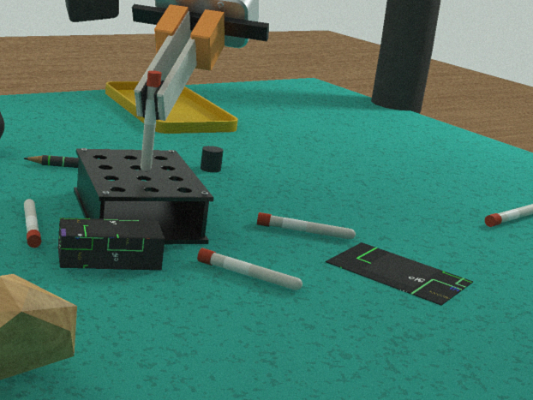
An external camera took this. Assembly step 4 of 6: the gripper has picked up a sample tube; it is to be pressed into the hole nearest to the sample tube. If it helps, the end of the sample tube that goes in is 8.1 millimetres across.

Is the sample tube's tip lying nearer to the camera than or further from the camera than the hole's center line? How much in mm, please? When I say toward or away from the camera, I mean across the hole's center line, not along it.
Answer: Can't tell exactly from this view: probably between 6.0 mm nearer and 4.0 mm further. A closer look or another angle would help.
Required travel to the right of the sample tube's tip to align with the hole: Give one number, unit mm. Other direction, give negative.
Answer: -0.7
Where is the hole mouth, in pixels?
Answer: [144, 178]
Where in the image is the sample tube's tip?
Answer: [145, 171]
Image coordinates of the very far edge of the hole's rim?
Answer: [144, 175]
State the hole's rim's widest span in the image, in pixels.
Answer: 15
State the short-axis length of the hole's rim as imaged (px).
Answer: 5
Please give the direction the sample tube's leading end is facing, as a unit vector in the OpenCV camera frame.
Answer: [-0.09, 0.93, 0.35]
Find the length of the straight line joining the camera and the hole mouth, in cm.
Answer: 65.1 cm
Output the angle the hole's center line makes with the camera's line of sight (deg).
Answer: 71
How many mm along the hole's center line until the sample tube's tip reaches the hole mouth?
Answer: 5.3 mm
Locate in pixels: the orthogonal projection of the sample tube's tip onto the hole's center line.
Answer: [144, 171]
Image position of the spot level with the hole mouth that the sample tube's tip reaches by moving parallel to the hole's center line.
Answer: [144, 178]
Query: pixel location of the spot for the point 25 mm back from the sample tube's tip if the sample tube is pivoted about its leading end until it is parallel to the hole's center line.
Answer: [148, 138]
